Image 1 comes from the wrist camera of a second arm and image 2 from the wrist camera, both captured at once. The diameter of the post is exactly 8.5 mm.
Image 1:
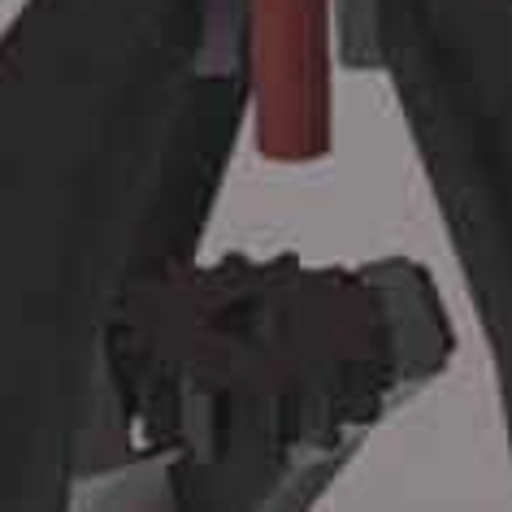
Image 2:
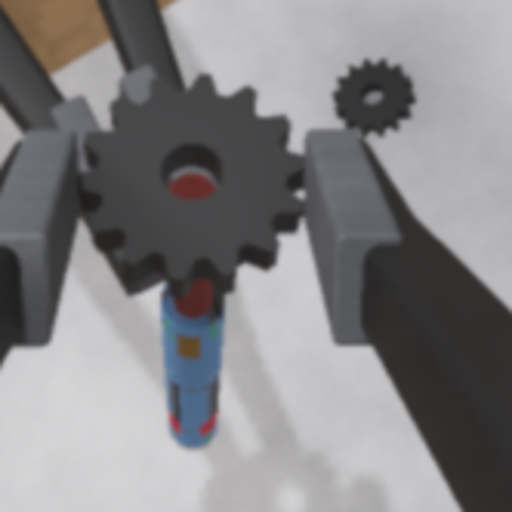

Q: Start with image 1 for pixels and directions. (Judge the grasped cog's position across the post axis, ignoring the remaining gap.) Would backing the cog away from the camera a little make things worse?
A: Yes
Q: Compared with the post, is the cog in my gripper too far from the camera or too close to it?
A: It's too far from the camera.
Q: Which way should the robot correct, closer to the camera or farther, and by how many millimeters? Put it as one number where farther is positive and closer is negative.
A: -10.8 mm
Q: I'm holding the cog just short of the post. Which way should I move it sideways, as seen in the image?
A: Right.
